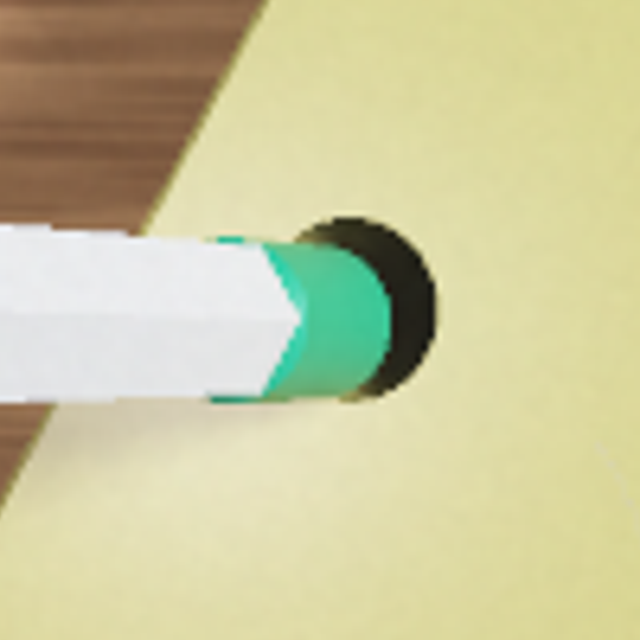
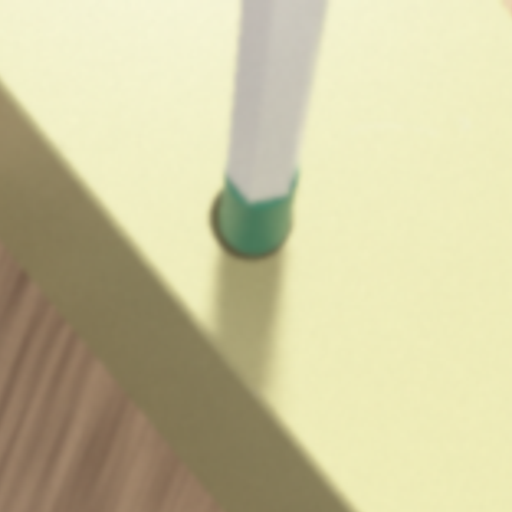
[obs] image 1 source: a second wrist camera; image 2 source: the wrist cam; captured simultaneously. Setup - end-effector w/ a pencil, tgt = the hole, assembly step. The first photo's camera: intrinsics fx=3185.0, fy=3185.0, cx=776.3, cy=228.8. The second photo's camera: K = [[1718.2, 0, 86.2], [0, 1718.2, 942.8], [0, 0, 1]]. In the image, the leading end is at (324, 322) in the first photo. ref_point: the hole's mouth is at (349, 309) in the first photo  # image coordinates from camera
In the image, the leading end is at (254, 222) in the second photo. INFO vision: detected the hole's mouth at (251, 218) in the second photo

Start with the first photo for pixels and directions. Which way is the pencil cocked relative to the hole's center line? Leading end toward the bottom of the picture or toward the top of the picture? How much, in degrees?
2.2° down
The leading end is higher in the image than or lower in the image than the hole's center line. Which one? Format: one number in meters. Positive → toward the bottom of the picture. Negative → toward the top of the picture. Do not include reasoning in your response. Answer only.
0.001
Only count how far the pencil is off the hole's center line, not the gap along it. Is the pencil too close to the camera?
No.
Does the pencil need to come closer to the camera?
Yes.
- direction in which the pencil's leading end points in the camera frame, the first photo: [0.21, 0.04, 0.98]
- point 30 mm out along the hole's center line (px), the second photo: (284, 71)
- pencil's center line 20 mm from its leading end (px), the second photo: (267, 131)
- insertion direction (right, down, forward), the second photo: [0.00, 0.00, 1.00]
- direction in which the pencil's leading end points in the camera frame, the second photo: [0.04, 0.00, 1.00]
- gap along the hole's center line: 0.001 m
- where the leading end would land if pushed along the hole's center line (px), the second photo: (253, 227)
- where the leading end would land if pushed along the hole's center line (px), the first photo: (333, 322)
